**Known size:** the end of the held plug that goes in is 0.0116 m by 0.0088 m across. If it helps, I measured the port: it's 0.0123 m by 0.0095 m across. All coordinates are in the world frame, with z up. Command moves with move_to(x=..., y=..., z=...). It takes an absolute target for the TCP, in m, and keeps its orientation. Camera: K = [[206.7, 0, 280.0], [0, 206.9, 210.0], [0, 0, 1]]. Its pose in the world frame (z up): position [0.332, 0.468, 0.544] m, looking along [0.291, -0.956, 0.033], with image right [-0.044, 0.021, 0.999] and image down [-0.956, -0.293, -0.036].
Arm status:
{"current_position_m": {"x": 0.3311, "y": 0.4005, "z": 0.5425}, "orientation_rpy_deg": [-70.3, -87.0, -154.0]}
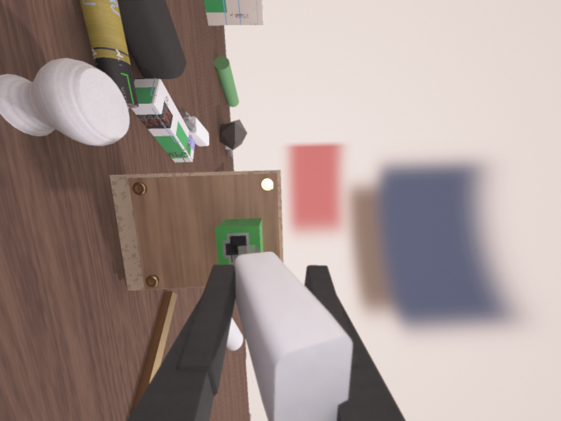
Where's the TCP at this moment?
{"x": 0.3311, "y": 0.4005, "z": 0.5425}
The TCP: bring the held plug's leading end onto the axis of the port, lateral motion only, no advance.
move_to(x=0.3314, y=0.4006, z=0.5375)
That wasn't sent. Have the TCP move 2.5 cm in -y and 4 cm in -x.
move_to(x=0.2911, y=0.3755, z=0.5425)
